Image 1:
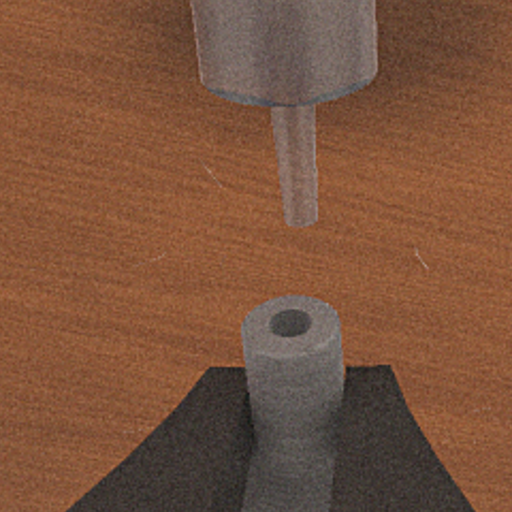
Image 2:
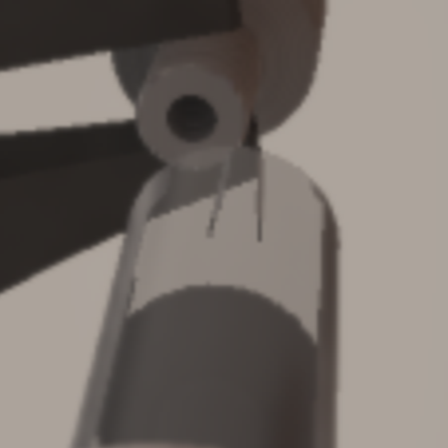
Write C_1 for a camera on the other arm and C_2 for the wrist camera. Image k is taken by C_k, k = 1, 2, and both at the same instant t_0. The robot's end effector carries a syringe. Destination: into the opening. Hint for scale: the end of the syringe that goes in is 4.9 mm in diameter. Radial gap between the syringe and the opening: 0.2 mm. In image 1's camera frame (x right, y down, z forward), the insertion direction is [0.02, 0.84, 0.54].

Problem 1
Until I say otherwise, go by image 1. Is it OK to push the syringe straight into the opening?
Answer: No. Tilt the syringe's back end 2.1 degrees to the near side, pivoting on its tip. Move the syringe 2.4 mm left and 5.9 mm to the near side. Then push it straight in.
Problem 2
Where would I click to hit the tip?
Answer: x=301, y=218
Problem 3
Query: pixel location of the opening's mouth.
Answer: x=290, y=323
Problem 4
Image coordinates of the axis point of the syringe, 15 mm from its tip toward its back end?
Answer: x=291, y=100
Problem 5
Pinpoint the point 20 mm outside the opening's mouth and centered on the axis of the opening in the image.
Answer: x=275, y=176
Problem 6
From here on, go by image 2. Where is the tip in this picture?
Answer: x=244, y=165
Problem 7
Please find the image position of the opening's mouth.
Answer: x=191, y=118
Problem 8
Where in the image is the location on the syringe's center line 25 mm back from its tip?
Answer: x=229, y=274
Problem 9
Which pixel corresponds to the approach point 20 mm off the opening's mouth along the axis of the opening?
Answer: x=167, y=194
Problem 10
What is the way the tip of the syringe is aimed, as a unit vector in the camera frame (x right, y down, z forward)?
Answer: [-0.06, -0.41, 0.91]
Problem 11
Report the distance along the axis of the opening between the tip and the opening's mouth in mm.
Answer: 10.5 mm
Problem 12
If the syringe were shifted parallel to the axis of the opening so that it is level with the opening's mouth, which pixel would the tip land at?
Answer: x=253, y=127
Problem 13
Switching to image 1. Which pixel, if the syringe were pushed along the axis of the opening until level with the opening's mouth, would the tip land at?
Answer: x=307, y=291
